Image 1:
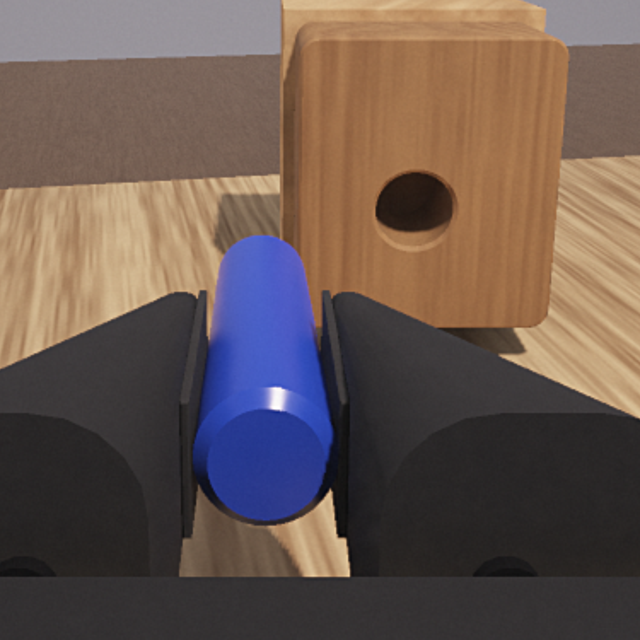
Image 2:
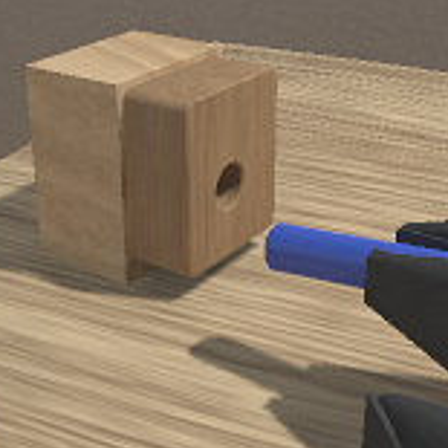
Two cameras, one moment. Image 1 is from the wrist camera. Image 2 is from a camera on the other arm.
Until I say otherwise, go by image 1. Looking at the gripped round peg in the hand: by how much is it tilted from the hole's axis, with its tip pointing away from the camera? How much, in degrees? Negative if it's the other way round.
6
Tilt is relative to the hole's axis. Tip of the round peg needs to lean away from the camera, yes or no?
No
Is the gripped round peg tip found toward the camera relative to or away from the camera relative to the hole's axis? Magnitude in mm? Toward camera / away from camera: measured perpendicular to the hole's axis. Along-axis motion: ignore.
toward, 10.2 mm
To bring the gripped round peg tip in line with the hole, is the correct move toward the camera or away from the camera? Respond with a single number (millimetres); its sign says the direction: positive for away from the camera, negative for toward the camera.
10.2
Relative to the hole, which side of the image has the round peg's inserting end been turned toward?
Left
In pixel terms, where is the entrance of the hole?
(415, 211)
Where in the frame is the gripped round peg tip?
(261, 275)
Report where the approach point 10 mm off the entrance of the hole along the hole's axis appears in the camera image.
(422, 226)
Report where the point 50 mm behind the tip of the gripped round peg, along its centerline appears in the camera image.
(264, 391)
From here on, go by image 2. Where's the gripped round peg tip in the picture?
(274, 246)
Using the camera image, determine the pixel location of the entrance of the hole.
(230, 186)
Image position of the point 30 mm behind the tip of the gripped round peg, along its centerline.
(358, 262)
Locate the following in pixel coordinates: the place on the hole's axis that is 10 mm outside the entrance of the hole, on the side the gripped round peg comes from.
(253, 192)
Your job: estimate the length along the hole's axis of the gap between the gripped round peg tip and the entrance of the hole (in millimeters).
40.5 mm
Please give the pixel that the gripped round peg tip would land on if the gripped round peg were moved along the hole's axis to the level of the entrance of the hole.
(173, 214)
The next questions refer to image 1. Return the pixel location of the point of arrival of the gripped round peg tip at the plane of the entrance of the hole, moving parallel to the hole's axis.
(262, 203)
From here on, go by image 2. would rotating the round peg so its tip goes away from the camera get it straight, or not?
no
